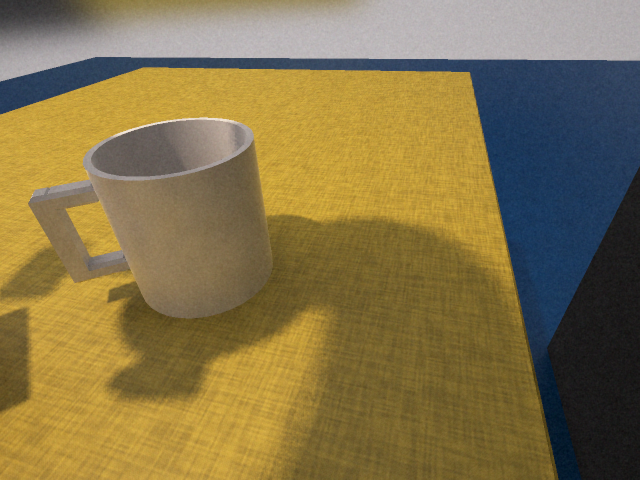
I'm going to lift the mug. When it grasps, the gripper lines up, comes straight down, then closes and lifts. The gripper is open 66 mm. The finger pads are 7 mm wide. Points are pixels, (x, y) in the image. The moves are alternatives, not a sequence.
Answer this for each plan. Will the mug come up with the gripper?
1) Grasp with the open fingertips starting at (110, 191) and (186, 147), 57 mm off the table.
No.
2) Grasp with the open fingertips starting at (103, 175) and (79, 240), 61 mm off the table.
Yes.
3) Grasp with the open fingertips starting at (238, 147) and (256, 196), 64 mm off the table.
No.
